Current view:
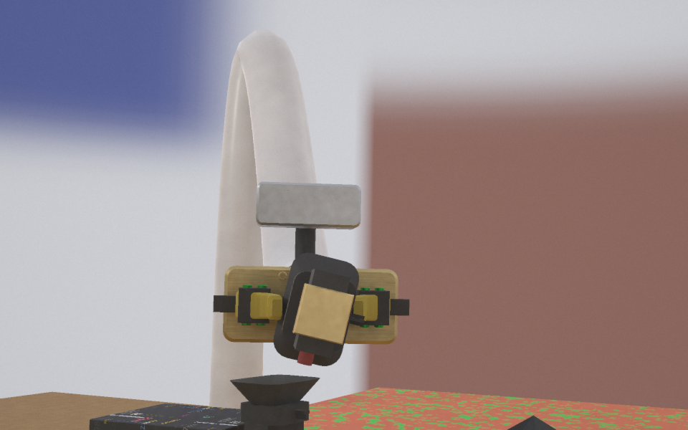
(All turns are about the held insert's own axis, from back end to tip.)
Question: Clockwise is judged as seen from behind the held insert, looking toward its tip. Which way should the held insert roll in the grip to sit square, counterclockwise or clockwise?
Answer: clockwise
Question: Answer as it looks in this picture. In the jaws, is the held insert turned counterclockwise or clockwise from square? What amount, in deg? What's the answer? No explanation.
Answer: 12° clockwise
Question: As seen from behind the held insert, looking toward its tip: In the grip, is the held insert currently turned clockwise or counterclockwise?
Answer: counterclockwise
